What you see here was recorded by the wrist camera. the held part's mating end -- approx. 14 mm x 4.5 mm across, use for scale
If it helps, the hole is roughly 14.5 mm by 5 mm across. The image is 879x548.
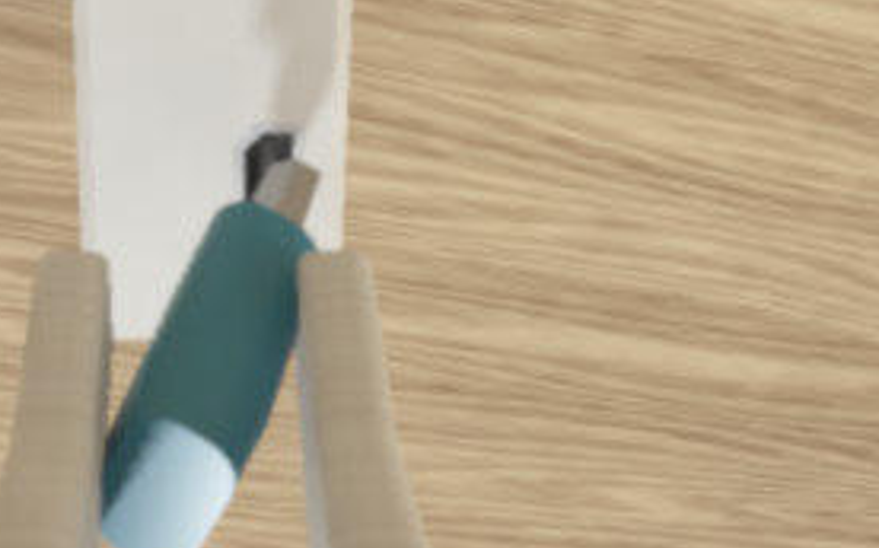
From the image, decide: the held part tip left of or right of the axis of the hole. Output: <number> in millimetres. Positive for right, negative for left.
0
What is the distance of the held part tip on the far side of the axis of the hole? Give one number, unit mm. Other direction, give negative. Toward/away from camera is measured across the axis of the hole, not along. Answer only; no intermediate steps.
-4
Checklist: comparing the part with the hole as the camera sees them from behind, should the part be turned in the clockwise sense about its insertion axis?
No
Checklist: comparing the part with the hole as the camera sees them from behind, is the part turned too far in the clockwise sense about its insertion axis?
Yes
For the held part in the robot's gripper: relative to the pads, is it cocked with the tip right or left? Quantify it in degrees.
18° right
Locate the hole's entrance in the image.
[267, 192]
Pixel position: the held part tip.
[272, 210]
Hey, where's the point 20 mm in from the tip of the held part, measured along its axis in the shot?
[208, 370]
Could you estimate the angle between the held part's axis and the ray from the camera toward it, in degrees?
42
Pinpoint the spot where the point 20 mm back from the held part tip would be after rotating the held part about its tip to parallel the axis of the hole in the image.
[285, 378]
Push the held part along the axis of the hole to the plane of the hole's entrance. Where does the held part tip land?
[268, 157]
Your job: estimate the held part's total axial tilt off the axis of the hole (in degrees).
18
